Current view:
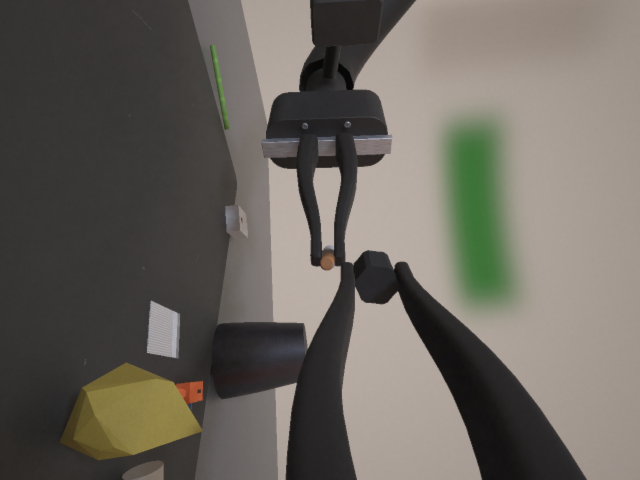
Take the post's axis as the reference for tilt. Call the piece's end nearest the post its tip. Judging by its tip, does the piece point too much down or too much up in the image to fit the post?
up

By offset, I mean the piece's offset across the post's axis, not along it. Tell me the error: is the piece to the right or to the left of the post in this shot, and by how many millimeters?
To the right, 23.8 millimeters

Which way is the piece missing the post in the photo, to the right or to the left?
It's missing it to the right.

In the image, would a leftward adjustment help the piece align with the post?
Yes

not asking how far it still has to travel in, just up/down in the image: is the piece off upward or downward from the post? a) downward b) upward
a
